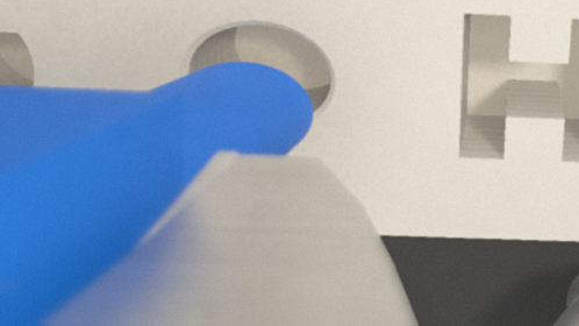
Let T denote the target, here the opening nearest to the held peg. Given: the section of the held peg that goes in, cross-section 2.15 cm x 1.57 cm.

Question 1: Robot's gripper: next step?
Tilt the held peg's tail end 7° toward the bottom of the picture, pivoting on its leading end. Shift the held peg 3 mm to the left. Then slide it straight in.
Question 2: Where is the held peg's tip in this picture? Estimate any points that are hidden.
(245, 110)
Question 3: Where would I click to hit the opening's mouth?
(258, 78)
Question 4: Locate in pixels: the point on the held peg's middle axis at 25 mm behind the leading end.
(165, 160)
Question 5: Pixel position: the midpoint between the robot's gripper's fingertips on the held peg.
(54, 214)
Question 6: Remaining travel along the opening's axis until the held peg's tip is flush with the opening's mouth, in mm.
13 mm
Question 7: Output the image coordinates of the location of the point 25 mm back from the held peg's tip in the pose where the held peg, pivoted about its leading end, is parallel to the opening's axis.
(165, 185)
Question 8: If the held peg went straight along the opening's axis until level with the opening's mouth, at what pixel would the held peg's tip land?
(273, 83)
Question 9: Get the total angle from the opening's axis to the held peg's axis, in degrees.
7°
